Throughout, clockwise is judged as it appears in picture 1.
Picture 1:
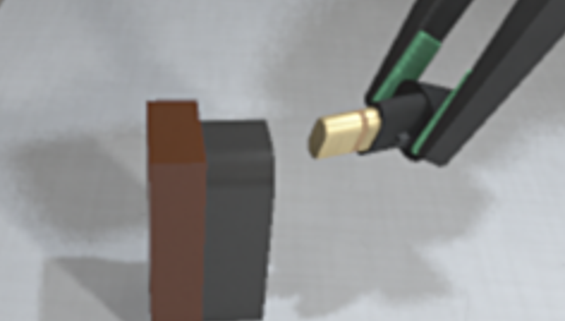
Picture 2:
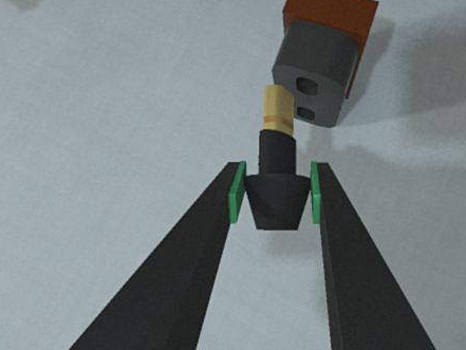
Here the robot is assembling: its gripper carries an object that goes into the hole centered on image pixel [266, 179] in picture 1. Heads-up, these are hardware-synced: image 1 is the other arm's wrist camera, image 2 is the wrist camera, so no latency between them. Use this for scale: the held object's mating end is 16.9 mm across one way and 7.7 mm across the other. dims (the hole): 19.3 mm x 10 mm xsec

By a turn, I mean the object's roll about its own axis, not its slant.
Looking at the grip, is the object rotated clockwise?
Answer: yes
